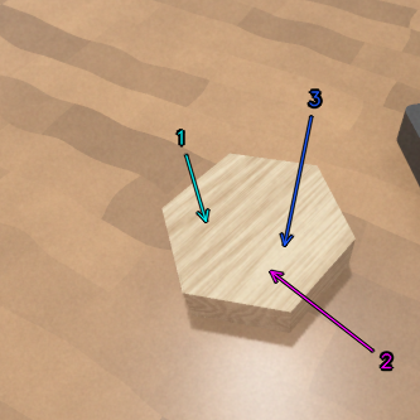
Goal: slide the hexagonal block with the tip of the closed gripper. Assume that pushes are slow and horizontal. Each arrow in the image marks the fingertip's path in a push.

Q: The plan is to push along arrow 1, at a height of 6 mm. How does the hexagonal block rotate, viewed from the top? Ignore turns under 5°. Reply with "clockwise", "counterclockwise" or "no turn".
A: counterclockwise
